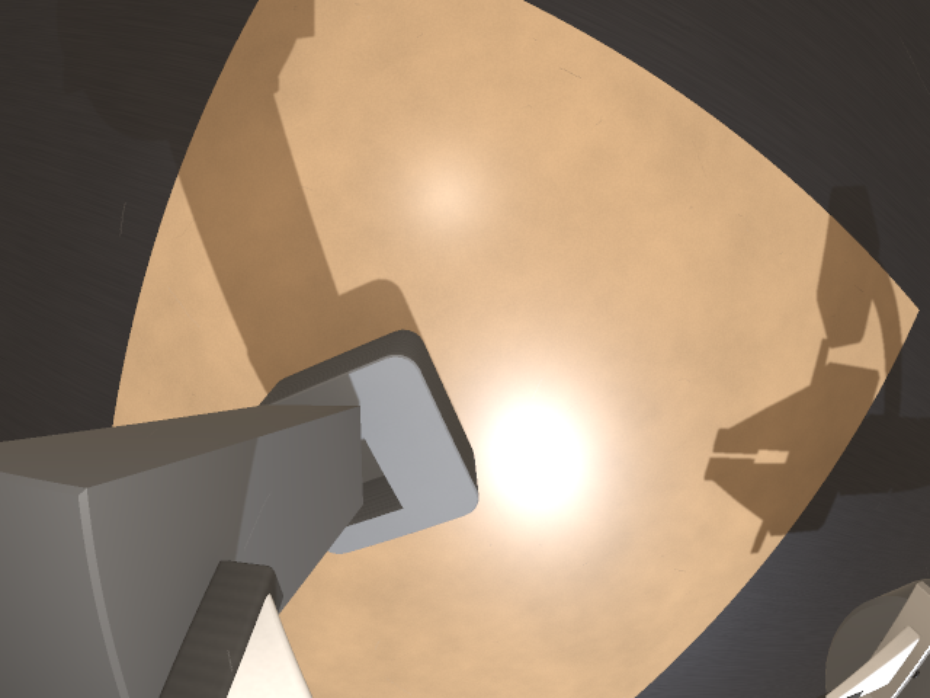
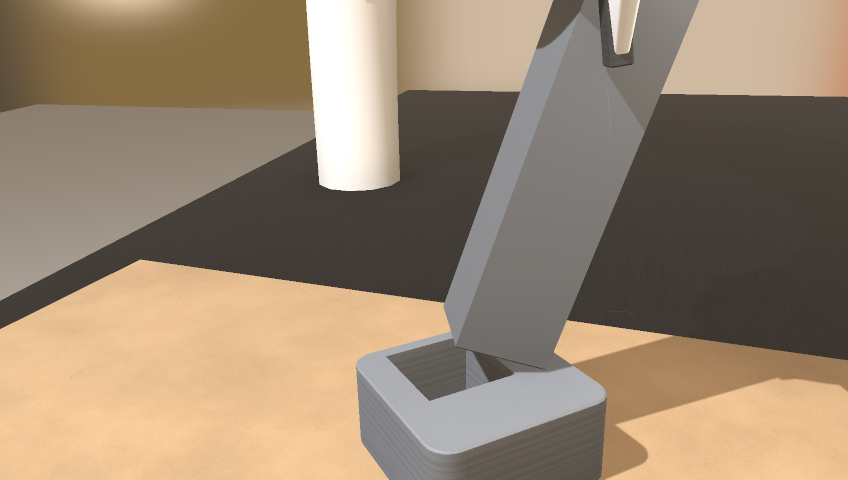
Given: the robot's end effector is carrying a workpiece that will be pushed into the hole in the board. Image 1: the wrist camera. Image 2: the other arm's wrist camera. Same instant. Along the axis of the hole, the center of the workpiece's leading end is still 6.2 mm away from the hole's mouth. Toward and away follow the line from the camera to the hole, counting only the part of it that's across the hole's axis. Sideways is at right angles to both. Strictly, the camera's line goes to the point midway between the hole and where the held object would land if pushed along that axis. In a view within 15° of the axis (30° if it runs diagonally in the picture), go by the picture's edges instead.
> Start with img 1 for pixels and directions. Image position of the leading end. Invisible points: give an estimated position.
x=314, y=454

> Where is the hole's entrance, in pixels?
x=341, y=486

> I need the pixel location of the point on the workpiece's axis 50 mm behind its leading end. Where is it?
x=259, y=483

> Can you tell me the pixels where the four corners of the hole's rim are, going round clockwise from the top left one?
x=280, y=462, x=361, y=432, x=403, y=508, x=324, y=533

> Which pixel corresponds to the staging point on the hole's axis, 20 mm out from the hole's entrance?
x=331, y=517

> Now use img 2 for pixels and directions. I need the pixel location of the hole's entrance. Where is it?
x=449, y=365

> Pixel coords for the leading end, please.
x=491, y=337

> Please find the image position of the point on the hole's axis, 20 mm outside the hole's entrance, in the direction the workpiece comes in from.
x=448, y=315

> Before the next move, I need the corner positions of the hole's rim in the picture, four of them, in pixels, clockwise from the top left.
x=385, y=356, x=465, y=334, x=515, y=374, x=429, y=401

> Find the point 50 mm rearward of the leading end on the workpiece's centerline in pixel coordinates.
x=539, y=214

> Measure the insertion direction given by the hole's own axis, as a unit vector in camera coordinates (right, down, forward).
[0.03, 0.94, 0.34]

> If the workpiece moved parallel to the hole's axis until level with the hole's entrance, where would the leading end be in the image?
x=491, y=352

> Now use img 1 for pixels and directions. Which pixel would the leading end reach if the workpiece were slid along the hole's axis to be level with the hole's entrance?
x=318, y=446

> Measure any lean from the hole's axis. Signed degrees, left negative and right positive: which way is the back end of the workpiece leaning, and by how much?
-10°

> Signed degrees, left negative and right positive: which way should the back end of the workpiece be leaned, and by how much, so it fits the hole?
+10°

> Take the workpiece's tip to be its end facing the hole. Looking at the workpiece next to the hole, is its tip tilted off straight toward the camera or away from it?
Its tip is tilted off away from the camera.

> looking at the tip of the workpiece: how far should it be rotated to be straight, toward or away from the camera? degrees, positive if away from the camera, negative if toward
-17°

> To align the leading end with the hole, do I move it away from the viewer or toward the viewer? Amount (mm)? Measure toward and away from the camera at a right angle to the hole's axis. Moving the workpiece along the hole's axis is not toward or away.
Away, 12.5 mm

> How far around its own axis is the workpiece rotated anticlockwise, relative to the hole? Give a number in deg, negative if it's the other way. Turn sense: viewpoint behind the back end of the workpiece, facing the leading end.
-22

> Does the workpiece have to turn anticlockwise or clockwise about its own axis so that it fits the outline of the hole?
Anticlockwise
